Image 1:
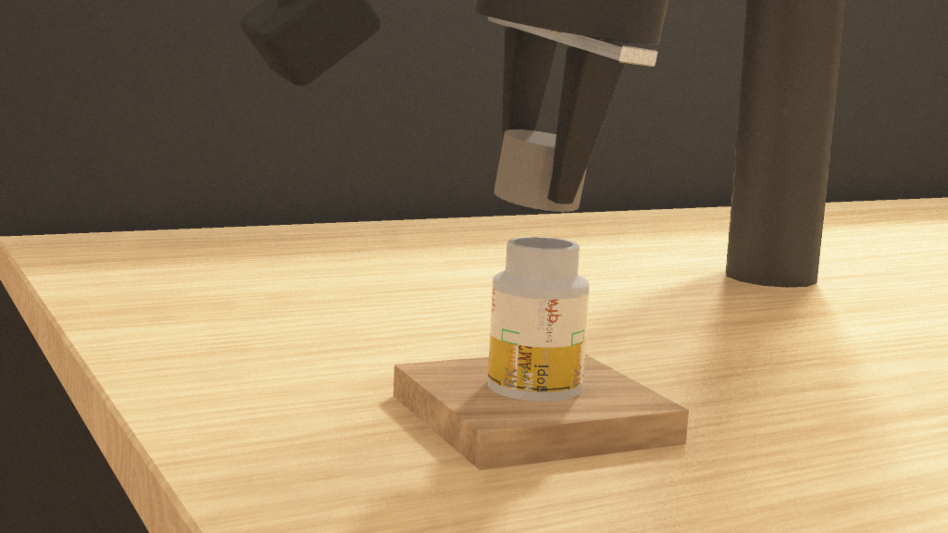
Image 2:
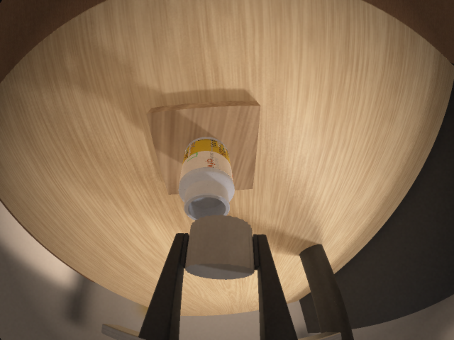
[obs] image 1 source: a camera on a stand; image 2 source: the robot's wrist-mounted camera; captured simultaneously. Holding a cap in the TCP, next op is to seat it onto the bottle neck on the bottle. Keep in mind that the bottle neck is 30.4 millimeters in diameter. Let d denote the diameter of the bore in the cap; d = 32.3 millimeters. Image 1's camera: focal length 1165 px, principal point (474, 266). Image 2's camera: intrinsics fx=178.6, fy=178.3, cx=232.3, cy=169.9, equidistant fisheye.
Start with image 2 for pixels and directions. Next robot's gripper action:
Swing the cap's rear end 6° right and 5° towards the camera, pivoting on its leading end. Shift the cap 8.1 mm left. Then guide it straight on.

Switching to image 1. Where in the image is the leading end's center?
(536, 199)

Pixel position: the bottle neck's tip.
(543, 242)

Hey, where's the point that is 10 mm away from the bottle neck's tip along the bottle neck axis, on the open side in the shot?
(544, 219)

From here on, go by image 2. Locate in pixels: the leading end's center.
(221, 230)

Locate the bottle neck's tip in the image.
(206, 210)

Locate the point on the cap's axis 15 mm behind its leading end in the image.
(220, 254)

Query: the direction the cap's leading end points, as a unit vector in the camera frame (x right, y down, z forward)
[0.00, -0.69, 0.73]

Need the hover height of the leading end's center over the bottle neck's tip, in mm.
17.0

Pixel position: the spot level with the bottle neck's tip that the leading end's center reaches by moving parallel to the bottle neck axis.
(219, 209)

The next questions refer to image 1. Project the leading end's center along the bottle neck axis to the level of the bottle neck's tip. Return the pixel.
(534, 239)
